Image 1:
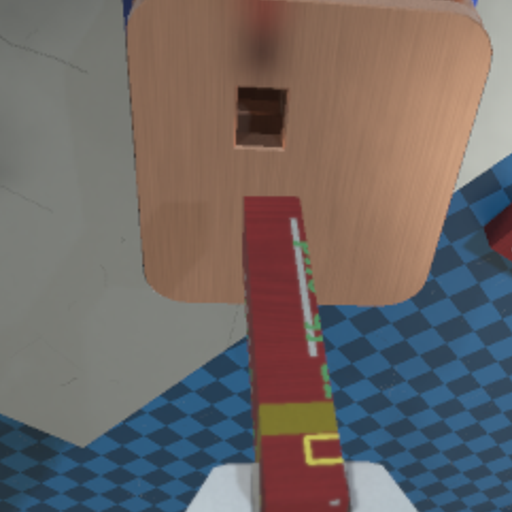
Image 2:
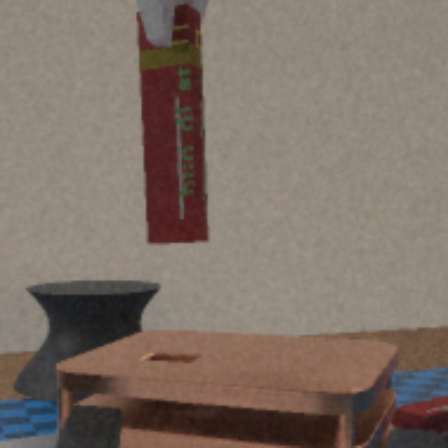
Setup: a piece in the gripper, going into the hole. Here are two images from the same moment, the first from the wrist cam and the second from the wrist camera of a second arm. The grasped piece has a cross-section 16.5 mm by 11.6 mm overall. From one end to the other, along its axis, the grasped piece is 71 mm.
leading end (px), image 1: (270, 227)
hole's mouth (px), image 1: (261, 119)
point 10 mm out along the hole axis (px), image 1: (262, 143)
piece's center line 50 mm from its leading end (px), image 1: (290, 416)
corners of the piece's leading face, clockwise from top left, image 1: (243, 196), (299, 196), (294, 257), (242, 257)
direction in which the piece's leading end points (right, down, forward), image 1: [-0.14, -0.67, 0.73]
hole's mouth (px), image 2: (171, 357)
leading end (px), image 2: (178, 242)
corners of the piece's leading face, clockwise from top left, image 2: (147, 244), (161, 243), (208, 241), (196, 242)
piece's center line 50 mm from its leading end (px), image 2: (171, 82)
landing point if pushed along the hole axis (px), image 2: (179, 357)
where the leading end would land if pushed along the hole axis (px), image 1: (265, 128)
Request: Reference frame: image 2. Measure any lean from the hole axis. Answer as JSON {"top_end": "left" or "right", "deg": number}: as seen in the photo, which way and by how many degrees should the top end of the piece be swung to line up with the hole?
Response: {"top_end": "right", "deg": 2.0}
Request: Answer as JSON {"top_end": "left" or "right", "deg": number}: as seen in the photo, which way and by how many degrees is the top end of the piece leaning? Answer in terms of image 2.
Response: {"top_end": "left", "deg": 2.0}
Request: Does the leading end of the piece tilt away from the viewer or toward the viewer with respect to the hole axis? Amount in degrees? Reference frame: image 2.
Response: toward, 3.0°
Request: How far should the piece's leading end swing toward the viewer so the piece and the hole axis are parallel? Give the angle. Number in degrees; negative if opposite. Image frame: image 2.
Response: -3.0
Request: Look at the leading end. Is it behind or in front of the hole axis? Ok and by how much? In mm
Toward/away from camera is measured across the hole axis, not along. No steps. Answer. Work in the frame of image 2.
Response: behind, 0.2 mm
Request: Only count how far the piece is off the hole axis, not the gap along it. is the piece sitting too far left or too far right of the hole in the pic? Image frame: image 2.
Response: too far right
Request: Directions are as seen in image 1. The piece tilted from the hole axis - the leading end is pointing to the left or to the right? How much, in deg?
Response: left, 2.3°
